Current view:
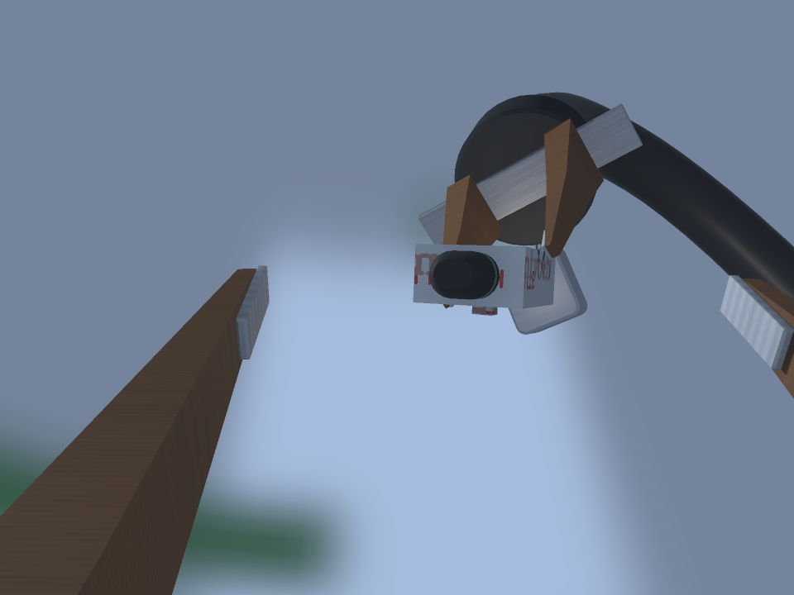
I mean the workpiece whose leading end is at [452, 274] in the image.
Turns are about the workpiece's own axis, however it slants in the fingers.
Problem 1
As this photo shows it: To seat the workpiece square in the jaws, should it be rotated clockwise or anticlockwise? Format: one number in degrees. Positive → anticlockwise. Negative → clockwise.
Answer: 27
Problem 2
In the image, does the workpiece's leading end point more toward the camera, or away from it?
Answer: toward
